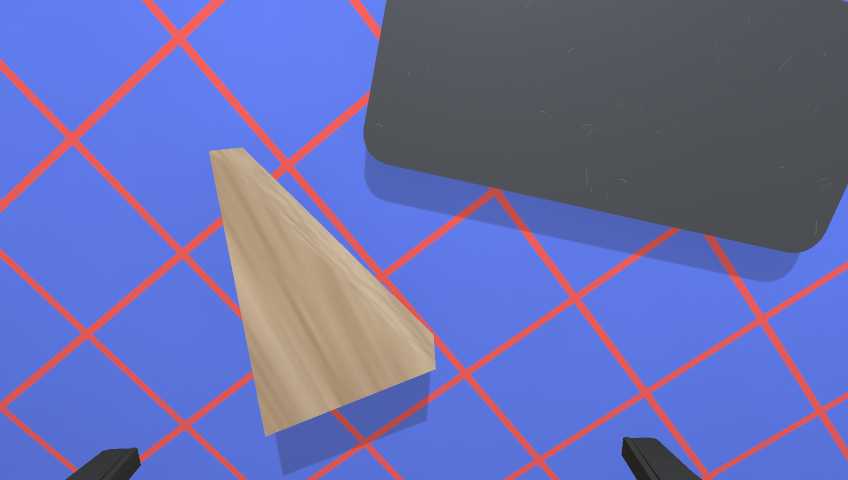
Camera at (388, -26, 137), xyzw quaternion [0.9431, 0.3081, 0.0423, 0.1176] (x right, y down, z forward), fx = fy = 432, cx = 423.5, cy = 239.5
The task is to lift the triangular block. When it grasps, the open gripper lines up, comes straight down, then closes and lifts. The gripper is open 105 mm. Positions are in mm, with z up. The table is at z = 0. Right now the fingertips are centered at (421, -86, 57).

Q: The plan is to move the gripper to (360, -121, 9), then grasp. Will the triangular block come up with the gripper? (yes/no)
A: no
